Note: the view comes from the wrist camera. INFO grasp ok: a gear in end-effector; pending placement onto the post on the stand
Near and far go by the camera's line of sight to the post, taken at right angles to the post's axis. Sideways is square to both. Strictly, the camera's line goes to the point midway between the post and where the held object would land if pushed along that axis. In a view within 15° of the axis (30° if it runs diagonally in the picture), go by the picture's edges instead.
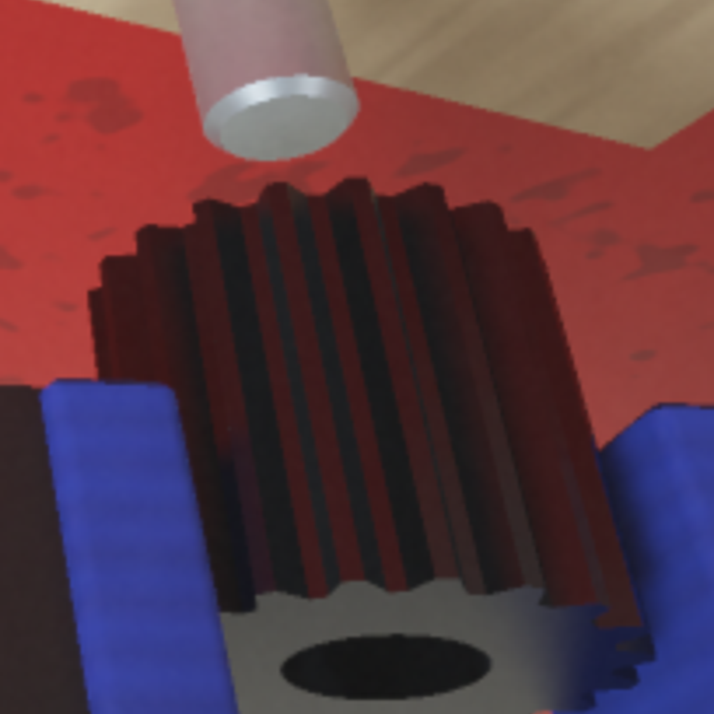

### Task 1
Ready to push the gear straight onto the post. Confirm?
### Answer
No. Tilt the gear's rear end 3 degrees to the right, pivoting on its leading end. Move the gear 1 mm to the right and 3 mm further from the camera. Then guide it straight on.
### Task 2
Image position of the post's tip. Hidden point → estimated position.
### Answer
[283, 128]
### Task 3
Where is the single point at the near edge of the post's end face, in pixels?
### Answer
[275, 97]
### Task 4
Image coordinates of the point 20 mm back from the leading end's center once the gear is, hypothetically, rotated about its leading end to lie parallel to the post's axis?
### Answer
[399, 634]
